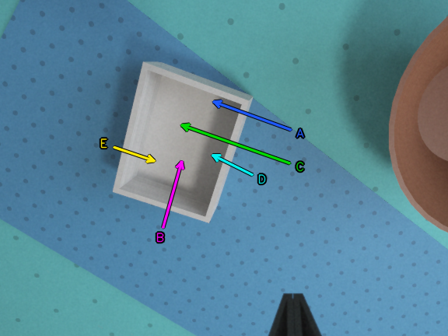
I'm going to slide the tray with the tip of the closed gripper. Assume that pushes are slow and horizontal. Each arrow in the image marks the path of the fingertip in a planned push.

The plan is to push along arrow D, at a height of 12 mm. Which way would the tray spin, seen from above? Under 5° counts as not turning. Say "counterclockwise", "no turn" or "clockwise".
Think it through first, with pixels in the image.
The push goes from [252, 174] to [213, 155].
In the image, it goes mostly left.
The center of mass is at [186, 141].
The push's line passes through the center of mass.
Pushing left, through the center of mass, slides it with almost no turn.
Answer: no turn
